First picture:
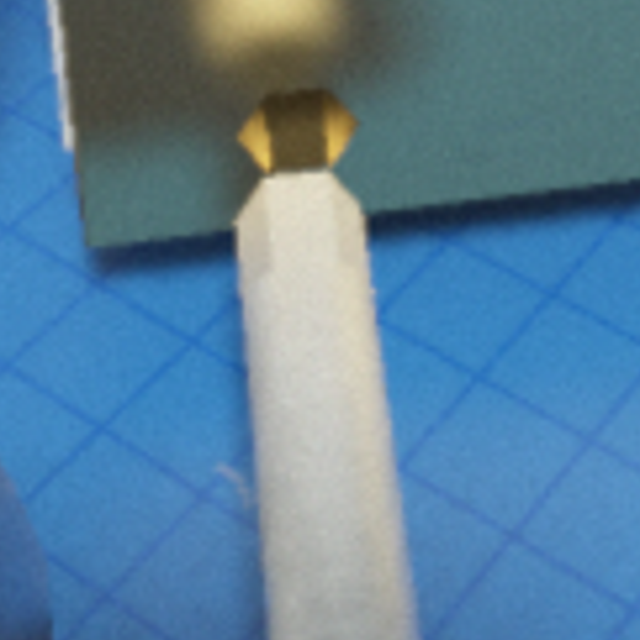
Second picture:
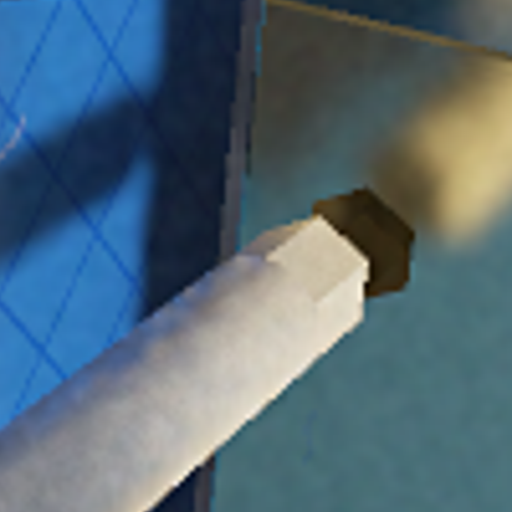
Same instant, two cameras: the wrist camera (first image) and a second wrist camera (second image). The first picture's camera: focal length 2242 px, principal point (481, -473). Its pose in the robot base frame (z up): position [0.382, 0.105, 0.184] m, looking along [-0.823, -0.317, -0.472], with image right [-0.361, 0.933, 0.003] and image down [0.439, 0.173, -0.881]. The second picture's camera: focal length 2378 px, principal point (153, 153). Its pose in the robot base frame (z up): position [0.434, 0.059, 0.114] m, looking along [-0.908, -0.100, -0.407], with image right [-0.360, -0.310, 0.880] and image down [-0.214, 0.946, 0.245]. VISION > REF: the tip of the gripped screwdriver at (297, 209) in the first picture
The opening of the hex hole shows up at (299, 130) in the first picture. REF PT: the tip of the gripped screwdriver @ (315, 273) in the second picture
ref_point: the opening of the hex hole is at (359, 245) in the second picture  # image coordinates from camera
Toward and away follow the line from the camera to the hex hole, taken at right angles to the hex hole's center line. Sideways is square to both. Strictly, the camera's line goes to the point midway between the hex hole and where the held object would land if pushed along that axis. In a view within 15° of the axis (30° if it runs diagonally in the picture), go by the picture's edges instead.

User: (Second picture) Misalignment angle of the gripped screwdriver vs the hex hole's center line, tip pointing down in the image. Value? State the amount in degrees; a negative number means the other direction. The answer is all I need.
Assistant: 0

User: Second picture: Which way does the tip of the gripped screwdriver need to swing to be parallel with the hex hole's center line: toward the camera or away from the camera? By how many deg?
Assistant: Toward, 1°

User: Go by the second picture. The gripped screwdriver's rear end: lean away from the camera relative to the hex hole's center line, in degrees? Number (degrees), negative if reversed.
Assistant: -1

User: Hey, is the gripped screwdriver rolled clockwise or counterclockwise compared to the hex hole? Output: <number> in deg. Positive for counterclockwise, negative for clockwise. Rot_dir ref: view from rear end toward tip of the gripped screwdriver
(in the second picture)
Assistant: 0
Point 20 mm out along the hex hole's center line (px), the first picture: (327, 320)
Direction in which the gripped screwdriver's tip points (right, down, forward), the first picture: [-0.15, -0.46, 0.87]
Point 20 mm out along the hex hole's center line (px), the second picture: (246, 341)
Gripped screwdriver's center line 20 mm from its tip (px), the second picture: (195, 371)
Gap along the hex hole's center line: 9 mm
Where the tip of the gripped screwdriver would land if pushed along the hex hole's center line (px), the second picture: (361, 234)
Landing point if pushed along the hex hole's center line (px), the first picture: (286, 131)
